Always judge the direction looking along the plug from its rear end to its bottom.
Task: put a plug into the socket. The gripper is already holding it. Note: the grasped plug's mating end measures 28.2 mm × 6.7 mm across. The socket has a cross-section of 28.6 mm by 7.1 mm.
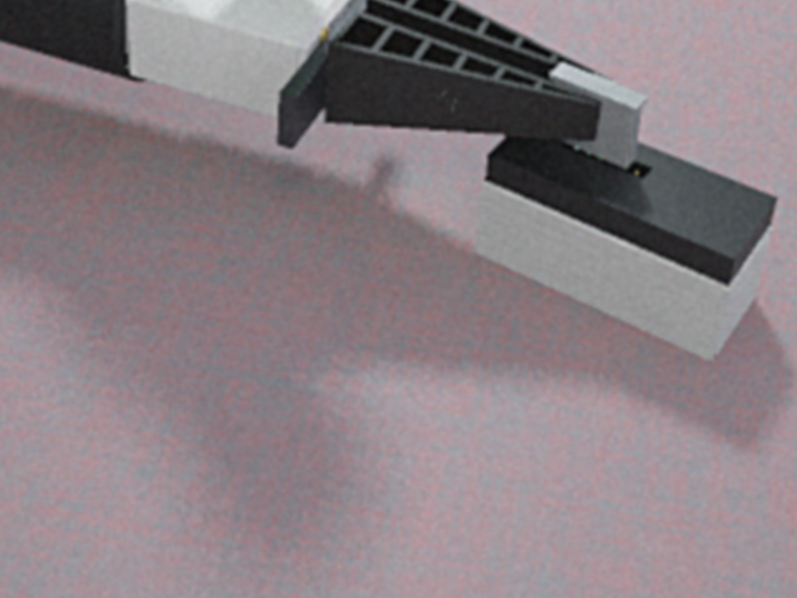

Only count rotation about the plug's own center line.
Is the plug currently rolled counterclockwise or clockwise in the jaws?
clockwise
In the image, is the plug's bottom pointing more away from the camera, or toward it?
away
